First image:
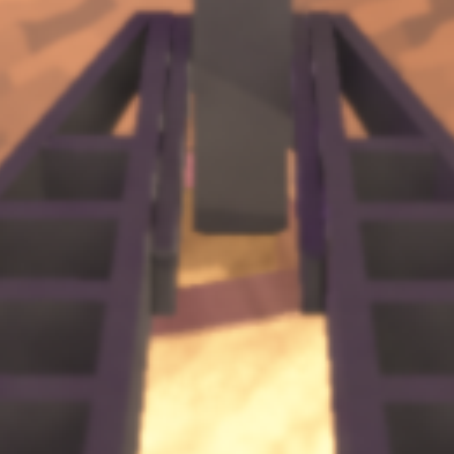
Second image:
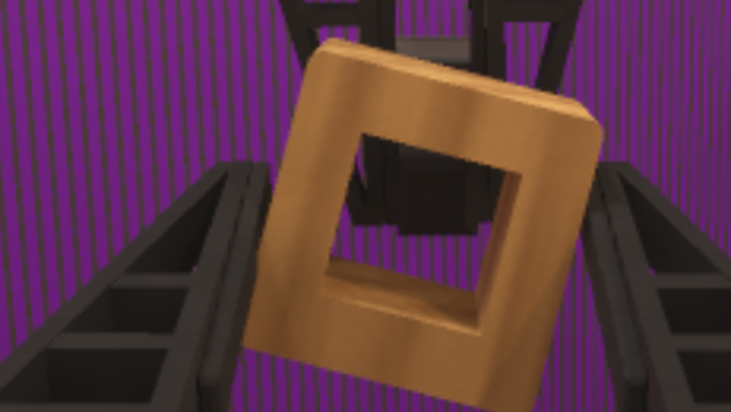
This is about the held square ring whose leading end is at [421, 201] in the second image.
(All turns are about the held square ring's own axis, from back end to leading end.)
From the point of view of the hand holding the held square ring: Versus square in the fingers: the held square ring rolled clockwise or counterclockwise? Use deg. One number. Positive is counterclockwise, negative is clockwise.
-14

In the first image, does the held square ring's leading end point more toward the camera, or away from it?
Toward

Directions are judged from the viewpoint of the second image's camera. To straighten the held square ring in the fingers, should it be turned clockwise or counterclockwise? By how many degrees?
Counterclockwise, 14°
